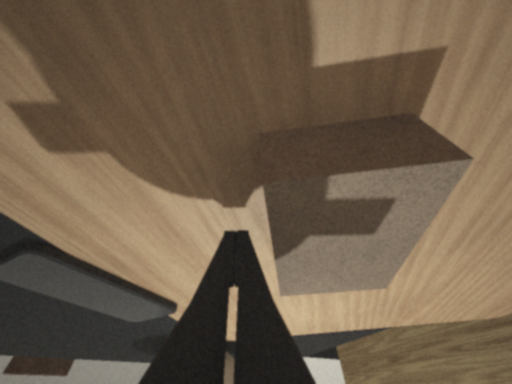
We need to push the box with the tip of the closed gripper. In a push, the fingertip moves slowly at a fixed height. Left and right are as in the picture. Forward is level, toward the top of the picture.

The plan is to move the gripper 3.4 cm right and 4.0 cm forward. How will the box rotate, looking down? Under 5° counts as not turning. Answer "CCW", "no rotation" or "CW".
CW
